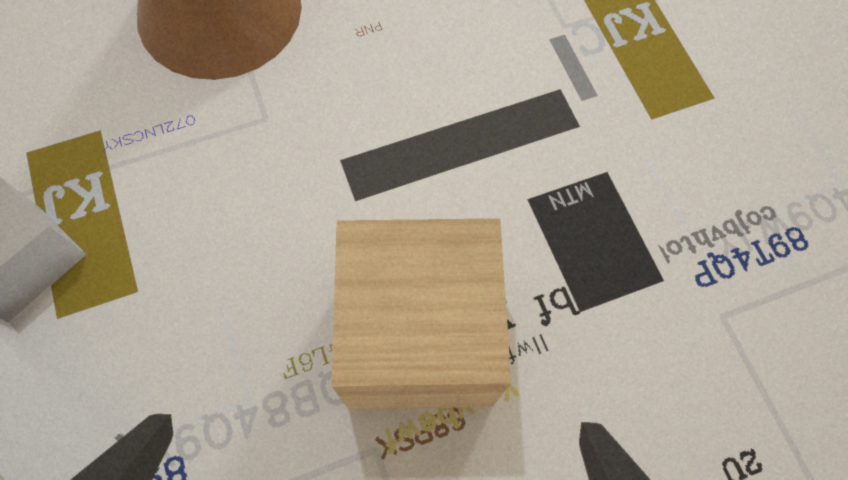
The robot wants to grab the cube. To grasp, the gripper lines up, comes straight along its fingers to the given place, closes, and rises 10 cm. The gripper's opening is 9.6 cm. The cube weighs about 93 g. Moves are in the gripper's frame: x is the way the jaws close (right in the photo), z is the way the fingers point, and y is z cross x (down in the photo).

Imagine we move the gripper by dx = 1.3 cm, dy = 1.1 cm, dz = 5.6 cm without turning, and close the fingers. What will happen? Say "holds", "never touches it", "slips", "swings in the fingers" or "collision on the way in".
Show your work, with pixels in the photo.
Open fingertips: (277, 351) and (578, 357)
Their height above the table: 4.3 cm
Way in: clear.
The fingers overlap it by 1.6 cm from their tips.
Width at the pads: 5.3 cm
Once gripped, the pads press on it head-on.
Weight: about 93 g
Center of mass: (419, 319)
The pads can hold that.
Answer: holds

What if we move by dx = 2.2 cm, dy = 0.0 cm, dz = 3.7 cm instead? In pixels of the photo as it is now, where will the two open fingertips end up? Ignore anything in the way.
(296, 350) and (630, 357)

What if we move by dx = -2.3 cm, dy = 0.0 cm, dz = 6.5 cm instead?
(171, 307) and (466, 313)

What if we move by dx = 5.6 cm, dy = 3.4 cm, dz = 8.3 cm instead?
(413, 374) and (674, 379)

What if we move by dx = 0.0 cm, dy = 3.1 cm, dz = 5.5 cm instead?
(241, 407) and (535, 413)
